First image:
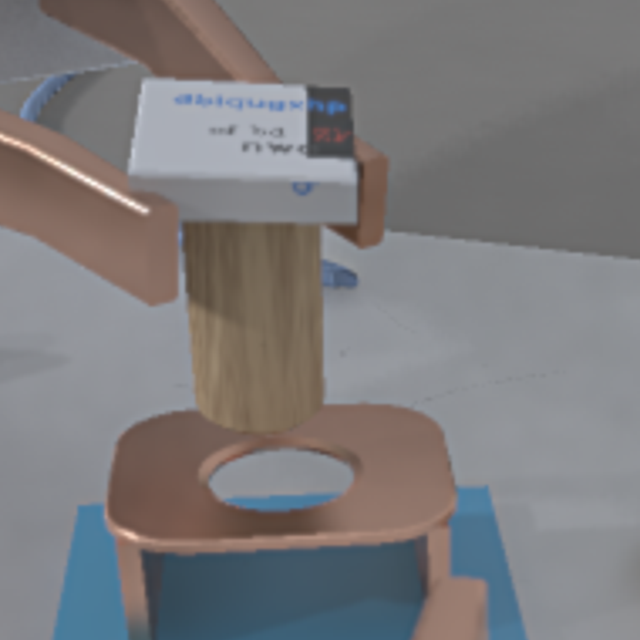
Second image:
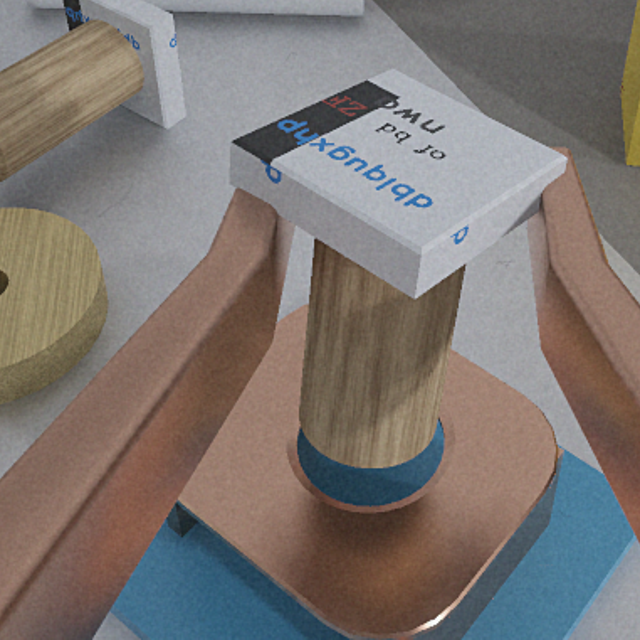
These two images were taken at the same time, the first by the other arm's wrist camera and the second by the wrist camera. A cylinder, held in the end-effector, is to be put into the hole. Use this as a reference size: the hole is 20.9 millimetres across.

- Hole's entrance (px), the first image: (281, 471)
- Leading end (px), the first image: (260, 407)
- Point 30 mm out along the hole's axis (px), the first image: (267, 278)
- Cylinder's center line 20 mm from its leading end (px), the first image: (254, 288)
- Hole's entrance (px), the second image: (371, 436)
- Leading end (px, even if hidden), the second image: (367, 425)
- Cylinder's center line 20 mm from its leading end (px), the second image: (382, 309)
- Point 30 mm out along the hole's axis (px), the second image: (372, 293)
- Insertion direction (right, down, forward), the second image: [-0.07, 0.76, 0.64]
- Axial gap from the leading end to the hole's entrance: 8.9 mm
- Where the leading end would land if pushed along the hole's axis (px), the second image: (366, 463)
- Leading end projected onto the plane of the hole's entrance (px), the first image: (264, 461)
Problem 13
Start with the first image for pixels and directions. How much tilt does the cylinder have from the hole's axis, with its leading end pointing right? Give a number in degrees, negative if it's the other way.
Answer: -1
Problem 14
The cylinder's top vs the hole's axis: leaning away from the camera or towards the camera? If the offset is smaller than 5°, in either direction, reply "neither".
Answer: Towards
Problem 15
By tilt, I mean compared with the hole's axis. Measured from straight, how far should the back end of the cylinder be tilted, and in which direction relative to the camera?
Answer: 10°, away from the camera
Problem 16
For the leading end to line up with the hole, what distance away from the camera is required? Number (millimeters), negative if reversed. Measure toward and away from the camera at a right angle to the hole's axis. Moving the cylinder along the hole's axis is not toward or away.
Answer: -3.8
